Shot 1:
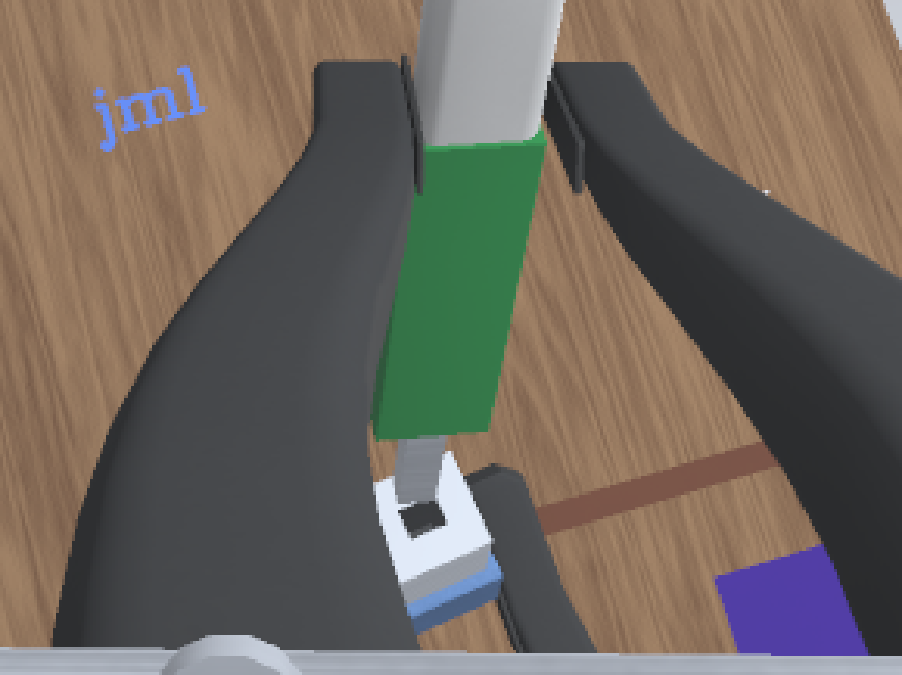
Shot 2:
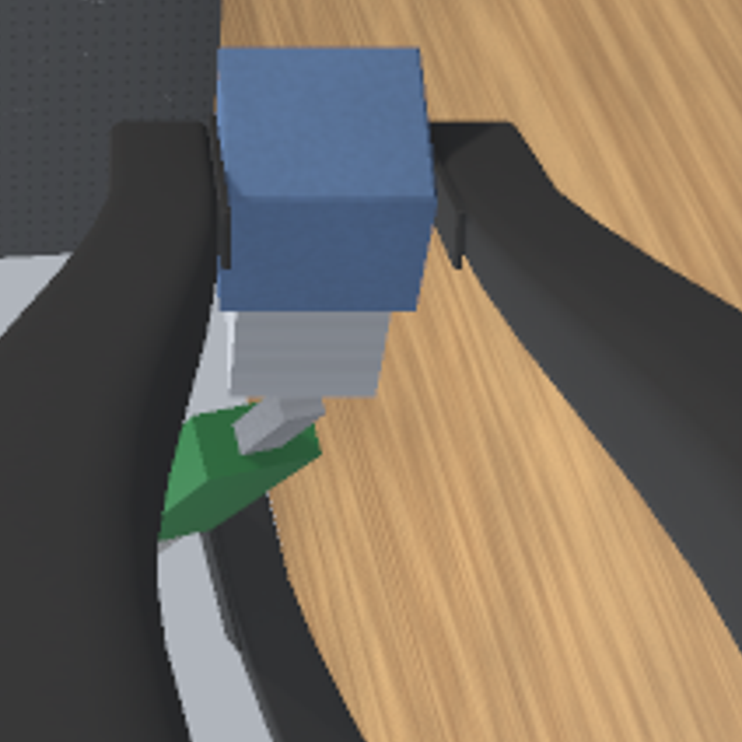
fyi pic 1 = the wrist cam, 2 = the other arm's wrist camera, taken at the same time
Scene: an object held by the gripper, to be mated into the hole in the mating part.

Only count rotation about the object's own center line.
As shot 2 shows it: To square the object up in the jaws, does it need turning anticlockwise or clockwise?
anticlockwise
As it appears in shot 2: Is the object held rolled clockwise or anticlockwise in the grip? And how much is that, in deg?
clockwise, 8°
